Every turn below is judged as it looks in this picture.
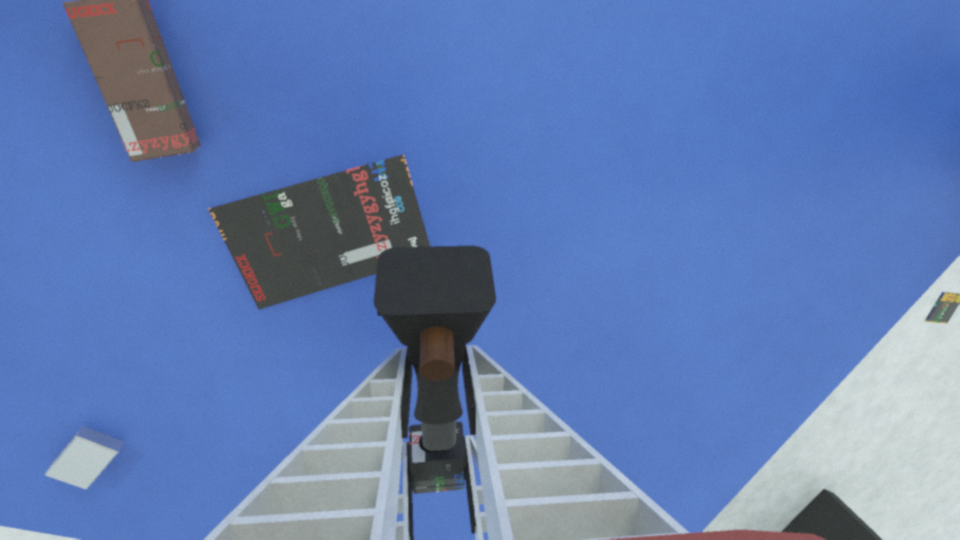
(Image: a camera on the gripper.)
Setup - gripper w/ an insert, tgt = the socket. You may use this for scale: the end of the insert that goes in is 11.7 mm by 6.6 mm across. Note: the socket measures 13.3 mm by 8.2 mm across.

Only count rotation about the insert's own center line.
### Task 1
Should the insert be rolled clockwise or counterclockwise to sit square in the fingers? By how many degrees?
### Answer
0°
